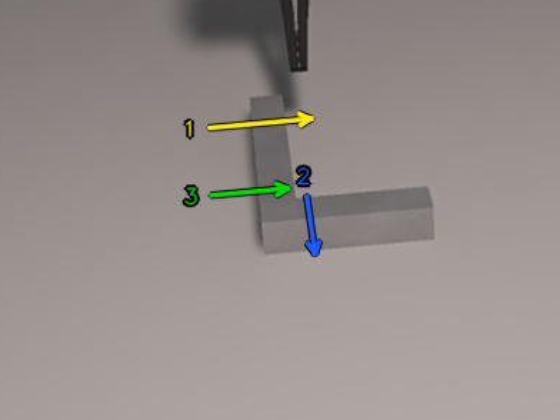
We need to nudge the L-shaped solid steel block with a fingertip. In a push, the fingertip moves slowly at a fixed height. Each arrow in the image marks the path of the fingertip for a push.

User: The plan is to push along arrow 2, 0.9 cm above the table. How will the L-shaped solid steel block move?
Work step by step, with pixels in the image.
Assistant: The push goes from (306, 195) to (315, 253).
In the image, it goes mostly down.
The center of mass is at (305, 186).
The push's line passes through the center of mass.
Pushing down, through the center of mass, slides it with almost no turn.
Answer: It slides along with almost no turn.
